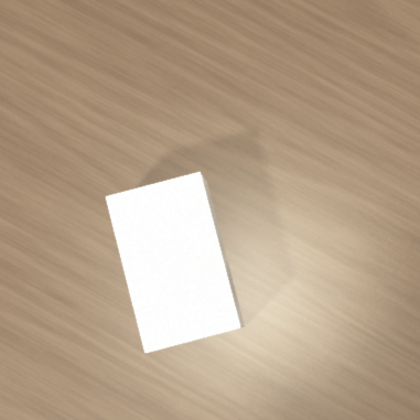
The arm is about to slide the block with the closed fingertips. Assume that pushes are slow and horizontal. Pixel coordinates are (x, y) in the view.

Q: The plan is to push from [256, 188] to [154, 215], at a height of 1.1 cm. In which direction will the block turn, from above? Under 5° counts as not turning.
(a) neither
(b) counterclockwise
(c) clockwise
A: b
